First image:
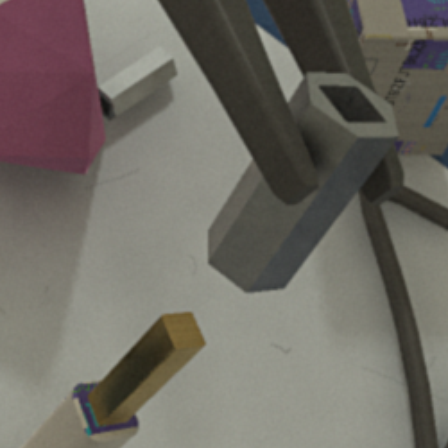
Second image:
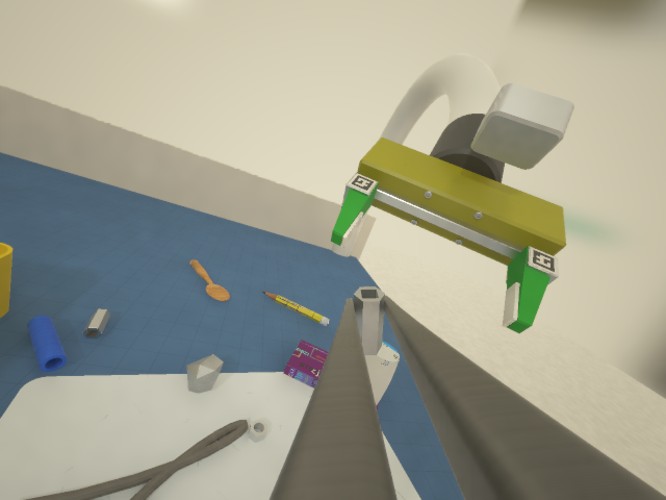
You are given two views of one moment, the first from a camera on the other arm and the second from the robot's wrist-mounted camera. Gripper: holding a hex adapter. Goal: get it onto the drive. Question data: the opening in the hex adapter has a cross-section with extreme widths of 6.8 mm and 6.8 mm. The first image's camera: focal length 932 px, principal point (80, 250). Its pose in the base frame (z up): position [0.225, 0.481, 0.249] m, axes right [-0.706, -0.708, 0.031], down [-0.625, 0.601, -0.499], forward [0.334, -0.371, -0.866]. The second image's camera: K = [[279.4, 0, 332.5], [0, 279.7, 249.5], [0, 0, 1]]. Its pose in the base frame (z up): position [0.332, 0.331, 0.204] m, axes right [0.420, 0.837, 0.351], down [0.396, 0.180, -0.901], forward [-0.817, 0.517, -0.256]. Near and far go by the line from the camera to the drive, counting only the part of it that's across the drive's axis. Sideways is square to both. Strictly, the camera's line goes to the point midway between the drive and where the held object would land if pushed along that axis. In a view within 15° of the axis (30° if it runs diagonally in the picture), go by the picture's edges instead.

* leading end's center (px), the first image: (244, 260)
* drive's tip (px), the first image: (183, 329)
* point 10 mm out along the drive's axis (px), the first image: (216, 296)
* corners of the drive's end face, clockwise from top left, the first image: (160, 314), (191, 311), (207, 345), (175, 349)
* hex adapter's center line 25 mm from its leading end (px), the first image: (338, 124)
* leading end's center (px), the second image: (367, 346)
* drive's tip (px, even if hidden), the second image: (359, 391)
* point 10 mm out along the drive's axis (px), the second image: (358, 373)
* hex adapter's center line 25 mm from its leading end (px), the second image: (369, 300)
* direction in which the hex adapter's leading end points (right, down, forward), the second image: [0.02, 0.92, 0.40]
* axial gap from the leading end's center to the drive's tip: 23.0 mm
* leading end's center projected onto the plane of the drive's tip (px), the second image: (368, 388)
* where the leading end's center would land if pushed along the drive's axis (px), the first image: (165, 342)
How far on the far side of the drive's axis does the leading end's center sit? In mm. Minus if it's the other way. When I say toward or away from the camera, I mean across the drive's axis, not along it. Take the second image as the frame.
+2.3
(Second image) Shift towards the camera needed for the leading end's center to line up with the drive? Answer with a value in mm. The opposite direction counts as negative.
+2.3
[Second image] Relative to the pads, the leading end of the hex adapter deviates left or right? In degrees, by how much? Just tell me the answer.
left, 4°
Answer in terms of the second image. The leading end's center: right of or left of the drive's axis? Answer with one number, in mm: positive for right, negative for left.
+4.4
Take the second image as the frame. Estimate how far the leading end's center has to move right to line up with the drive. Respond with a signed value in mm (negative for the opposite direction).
-4.4
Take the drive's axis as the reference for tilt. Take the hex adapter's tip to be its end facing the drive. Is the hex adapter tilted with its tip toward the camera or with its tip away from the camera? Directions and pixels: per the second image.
It's tilted 7° with its tip away from the camera.
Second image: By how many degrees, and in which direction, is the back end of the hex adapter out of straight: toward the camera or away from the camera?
7°, toward the camera
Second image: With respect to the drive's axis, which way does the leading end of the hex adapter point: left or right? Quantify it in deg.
left, 3°
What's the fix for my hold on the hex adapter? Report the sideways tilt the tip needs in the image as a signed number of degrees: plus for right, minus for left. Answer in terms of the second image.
3°
